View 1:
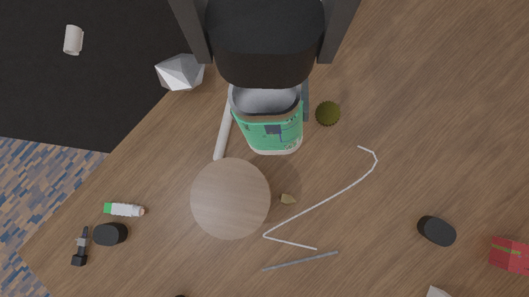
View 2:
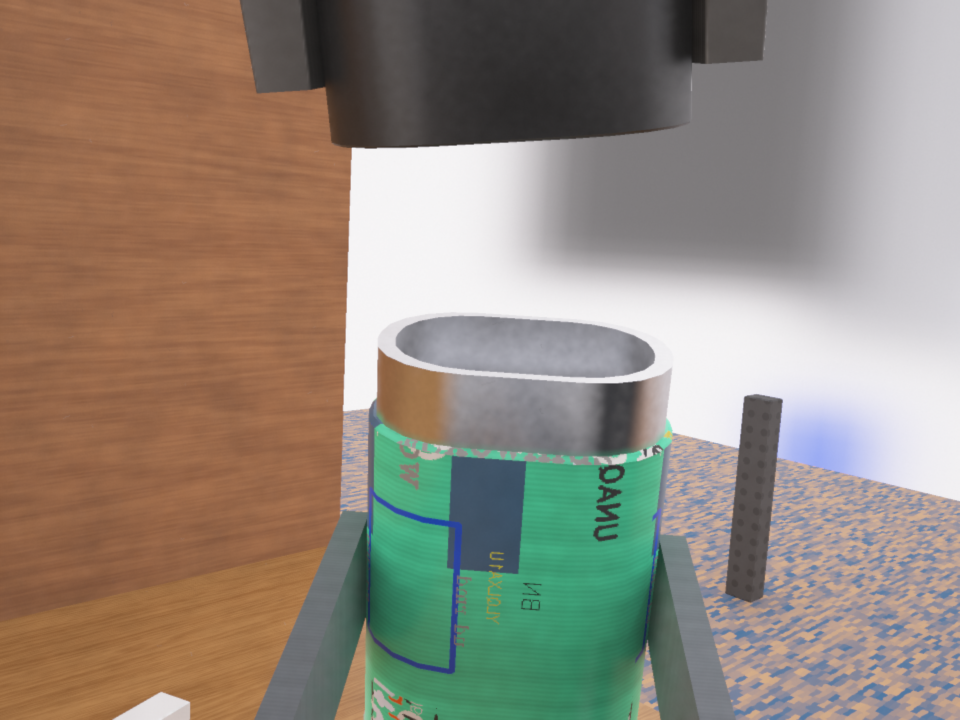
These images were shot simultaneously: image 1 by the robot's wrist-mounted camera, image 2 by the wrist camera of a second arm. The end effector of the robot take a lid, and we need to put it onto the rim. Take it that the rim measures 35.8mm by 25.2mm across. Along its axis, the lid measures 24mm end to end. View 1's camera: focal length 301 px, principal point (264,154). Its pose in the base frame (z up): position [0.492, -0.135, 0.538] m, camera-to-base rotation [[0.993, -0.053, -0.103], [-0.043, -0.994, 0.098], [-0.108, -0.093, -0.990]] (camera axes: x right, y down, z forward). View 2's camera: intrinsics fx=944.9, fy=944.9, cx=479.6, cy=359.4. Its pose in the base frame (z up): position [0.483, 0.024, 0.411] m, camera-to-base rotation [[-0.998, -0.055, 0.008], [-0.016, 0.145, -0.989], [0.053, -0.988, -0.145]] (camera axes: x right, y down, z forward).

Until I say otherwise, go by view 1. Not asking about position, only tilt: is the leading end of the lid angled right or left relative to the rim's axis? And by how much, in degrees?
Left, 6.3°
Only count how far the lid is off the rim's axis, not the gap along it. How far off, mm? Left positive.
-3.6 mm
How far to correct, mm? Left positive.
3.6 mm
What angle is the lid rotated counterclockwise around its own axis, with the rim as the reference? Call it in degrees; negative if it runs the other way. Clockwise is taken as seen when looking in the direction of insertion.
-0.6
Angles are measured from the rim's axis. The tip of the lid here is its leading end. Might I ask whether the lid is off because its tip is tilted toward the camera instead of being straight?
No
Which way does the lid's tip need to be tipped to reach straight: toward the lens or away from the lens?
Toward the lens, by 1.6°.
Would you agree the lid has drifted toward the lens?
No
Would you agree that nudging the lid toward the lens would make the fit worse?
No
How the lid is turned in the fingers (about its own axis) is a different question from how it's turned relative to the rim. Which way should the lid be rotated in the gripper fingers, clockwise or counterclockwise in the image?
Counterclockwise
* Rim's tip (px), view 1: (264,91)
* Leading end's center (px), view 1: (264,57)
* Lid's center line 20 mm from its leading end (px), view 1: (264,23)
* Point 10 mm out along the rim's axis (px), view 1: (261,81)
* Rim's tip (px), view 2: (524,344)
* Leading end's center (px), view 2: (510,130)
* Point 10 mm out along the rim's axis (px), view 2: (530,263)
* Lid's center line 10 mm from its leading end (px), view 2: (505,36)
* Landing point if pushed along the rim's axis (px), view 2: (497,347)
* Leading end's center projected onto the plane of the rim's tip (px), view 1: (270,87)
